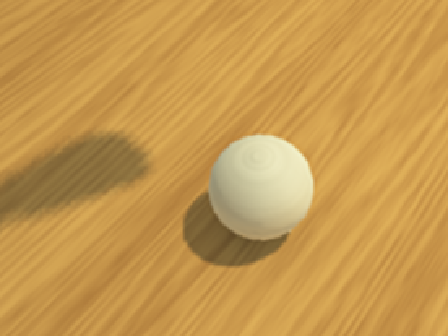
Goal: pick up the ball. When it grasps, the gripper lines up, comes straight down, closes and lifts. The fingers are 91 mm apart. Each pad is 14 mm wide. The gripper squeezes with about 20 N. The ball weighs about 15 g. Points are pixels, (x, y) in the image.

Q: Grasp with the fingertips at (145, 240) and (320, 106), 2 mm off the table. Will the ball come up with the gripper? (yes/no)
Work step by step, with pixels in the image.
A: Way in: clear.
The fingers overlap it by 27 mm from their tips.
They only catch its edge, so the first finger pushes it aside.
Answer: no
